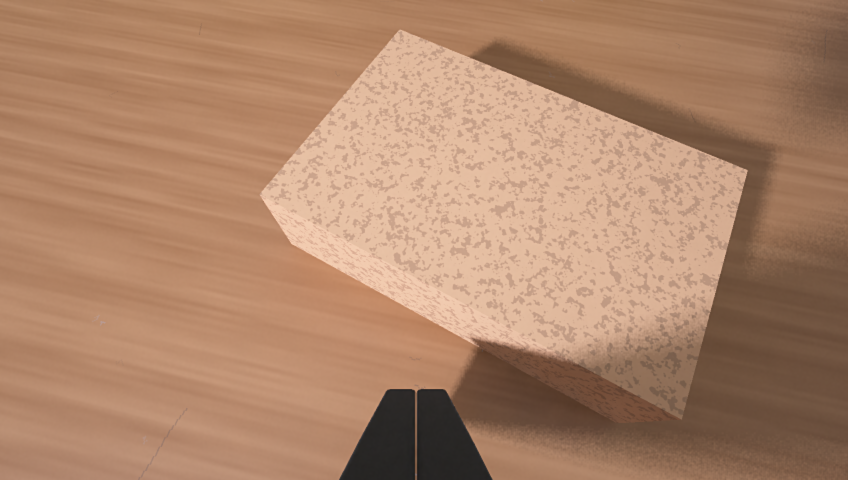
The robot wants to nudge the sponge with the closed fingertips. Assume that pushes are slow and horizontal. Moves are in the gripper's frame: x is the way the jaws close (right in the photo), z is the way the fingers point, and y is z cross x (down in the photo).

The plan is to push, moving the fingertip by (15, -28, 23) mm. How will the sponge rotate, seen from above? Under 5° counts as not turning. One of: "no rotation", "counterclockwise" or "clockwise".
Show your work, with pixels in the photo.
The push goes from (416, 420) to (477, 263).
In the photo, it goes mostly up.
The center of mass is at (499, 210).
The push's line passes through the center of mass.
Pushing up, through the center of mass, slides it with almost no turn.
Answer: no rotation
